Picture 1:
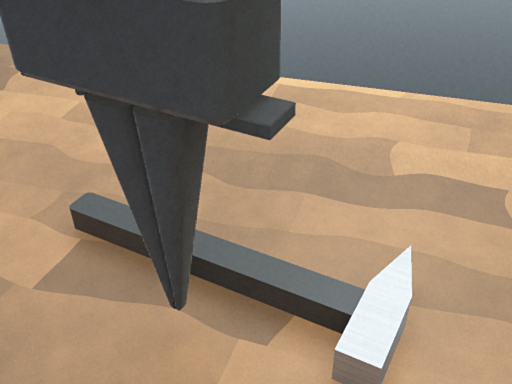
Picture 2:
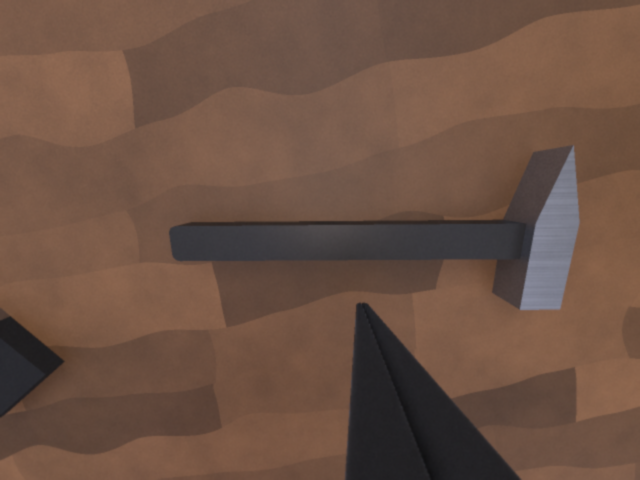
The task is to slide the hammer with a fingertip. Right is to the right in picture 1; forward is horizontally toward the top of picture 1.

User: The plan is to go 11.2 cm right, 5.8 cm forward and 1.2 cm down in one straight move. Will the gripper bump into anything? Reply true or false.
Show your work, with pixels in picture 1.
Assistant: Path of the gripper's tip: (178, 306) to (372, 247)
Height above the table: 1.0 cm to -0.2 cm
After 3.4 cm, a finger hits the hammer at (237, 271).
Answer: true
